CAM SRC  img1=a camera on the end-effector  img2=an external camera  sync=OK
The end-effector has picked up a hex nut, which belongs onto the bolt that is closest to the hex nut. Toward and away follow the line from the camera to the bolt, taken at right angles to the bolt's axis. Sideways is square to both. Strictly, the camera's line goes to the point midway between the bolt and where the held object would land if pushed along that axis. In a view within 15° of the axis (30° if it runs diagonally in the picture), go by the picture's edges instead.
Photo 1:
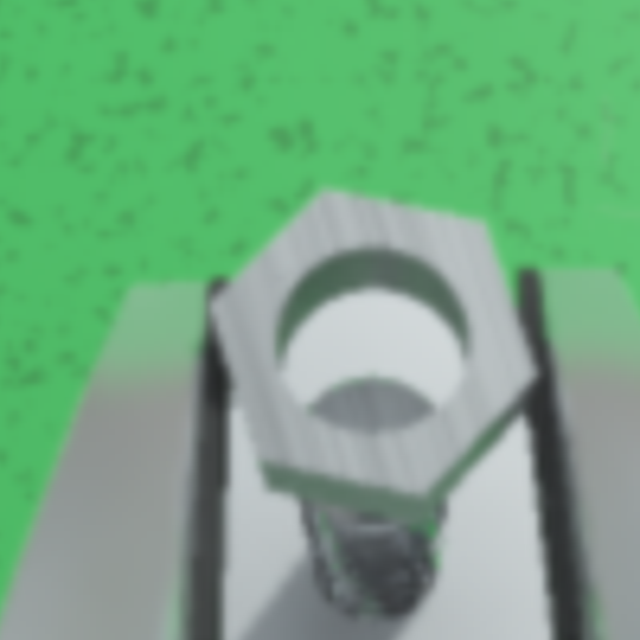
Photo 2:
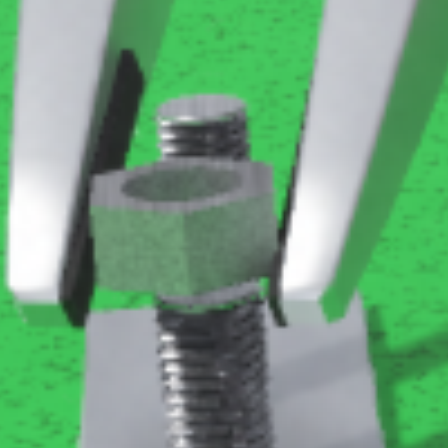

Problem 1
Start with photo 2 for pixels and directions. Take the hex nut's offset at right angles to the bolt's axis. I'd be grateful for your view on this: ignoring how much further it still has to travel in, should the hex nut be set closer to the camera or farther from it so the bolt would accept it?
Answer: farther
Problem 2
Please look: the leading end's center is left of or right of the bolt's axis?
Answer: Left
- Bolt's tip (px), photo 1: (371, 451)
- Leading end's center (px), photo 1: (374, 379)
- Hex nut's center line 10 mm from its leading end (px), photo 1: (372, 339)
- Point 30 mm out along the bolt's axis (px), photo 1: (365, 334)
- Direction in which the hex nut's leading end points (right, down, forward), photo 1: [0.01, 0.29, 0.96]
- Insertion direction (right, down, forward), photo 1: [0.01, 0.29, 0.96]
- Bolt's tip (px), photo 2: (206, 288)
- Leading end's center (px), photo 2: (190, 266)
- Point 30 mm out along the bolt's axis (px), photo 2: (186, 46)
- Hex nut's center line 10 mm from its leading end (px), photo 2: (183, 185)
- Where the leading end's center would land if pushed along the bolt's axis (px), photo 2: (193, 300)
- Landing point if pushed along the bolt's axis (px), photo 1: (374, 394)
